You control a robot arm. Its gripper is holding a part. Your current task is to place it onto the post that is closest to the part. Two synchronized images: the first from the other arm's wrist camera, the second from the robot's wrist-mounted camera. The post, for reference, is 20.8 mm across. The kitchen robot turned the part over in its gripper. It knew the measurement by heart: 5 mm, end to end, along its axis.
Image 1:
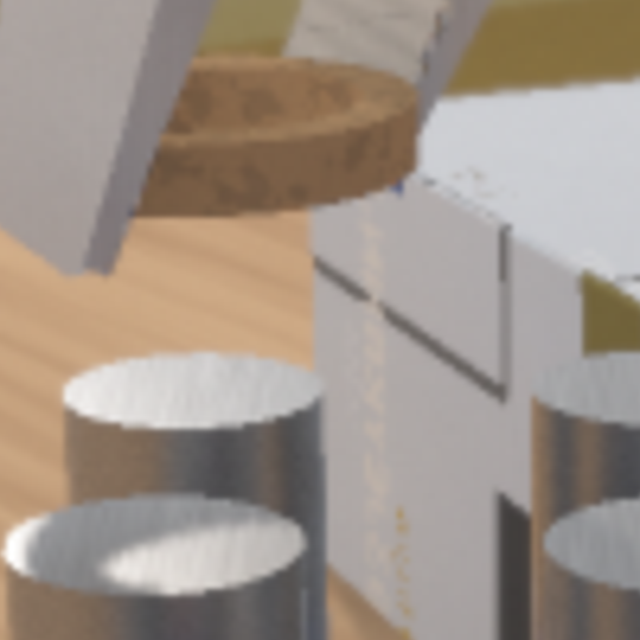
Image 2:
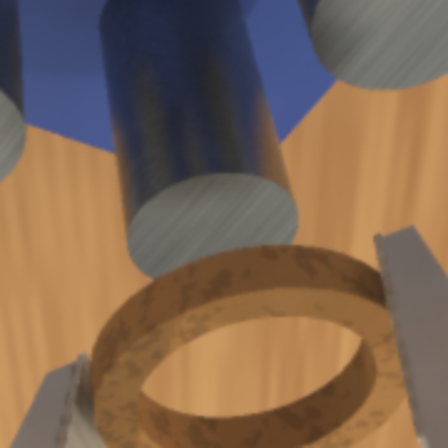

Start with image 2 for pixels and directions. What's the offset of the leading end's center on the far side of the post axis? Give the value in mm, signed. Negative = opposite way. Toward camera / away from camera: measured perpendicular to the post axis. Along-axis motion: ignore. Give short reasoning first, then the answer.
Image 2: leading end at (248, 347), post at (213, 233)
Image 1: leading end at (202, 167), post at (192, 389)
Let g be the gap along the axis, d the offset away from image 2's camera, and s the offset to the right in image 2
s ≈ 1.2 mm
In image 2 it looks 12.3 mm out along the axis: 0.77 g + 0.63 d = 12.3
In image 1 it looks 1.3 mm across the axis (right is positive): -0.6 d - 0.8 s = 1.3
Solving: g = 19.1 mm, d = -3.8 mm
Final answer: -3.8

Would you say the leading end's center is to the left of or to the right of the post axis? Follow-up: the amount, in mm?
right, 1.2 mm

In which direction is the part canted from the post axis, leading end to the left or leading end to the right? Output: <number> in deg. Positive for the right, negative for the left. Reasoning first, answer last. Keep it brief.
Leading end at (248, 347)
10 mm back along its center line: (266, 433)
If it were straight, that would be at (266, 433)
The difference has a component of 0.0 px to the right
At about 10.12 px/mm, that's 0.0 / 10.12 = 0.0 mm
Its tail end leans asin(0.0 / 10) = 0° that way
Final answer: 0

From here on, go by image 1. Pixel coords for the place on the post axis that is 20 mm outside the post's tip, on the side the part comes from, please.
(185, 144)

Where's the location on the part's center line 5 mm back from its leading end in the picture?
(200, 103)

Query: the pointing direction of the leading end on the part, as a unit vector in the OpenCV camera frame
[0.04, 0.97, 0.25]

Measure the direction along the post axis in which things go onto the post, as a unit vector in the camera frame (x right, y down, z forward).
[0.04, 0.97, 0.25]

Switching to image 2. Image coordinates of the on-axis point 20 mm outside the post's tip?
(243, 378)

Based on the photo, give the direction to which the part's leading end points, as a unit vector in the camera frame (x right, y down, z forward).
[-0.17, -0.59, 0.79]

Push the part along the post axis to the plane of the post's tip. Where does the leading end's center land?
(219, 210)

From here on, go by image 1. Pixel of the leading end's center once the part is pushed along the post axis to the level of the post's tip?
(209, 402)

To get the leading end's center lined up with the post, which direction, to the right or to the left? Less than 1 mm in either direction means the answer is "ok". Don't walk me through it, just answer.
left

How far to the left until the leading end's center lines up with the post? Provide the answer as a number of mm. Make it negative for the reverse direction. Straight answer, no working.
+1.3
